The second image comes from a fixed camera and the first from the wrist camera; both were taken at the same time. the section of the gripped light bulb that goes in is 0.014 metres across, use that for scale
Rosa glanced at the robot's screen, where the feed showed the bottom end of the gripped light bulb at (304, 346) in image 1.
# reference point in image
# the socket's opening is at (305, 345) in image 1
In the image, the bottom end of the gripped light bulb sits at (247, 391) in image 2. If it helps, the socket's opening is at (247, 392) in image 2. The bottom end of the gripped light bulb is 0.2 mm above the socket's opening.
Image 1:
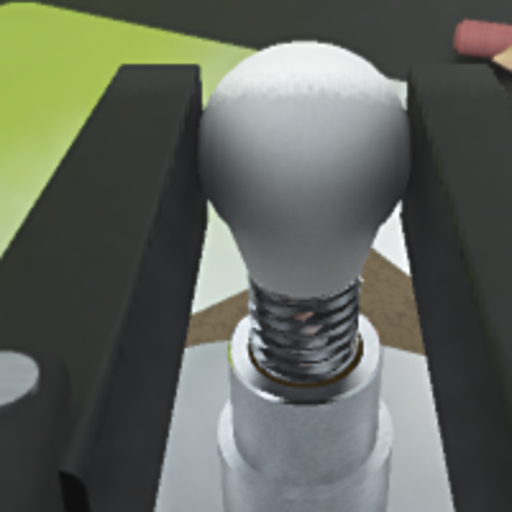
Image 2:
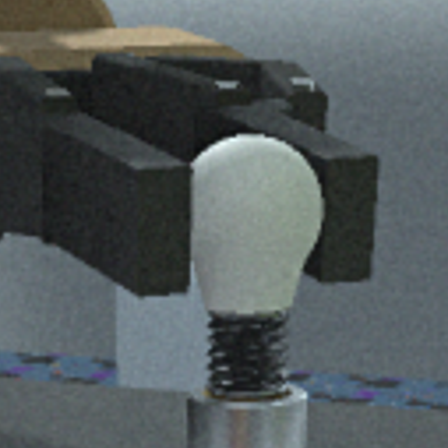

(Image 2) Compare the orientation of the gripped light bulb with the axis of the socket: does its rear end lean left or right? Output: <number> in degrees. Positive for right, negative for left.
0

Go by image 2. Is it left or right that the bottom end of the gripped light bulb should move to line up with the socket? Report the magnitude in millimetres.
0.0 mm
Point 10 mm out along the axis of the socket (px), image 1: (305, 284)
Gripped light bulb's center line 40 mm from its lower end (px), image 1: (304, 60)
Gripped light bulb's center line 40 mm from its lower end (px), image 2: (249, 141)
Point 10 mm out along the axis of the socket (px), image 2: (247, 332)
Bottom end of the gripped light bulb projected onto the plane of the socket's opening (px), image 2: (247, 392)
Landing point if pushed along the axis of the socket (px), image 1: (304, 347)
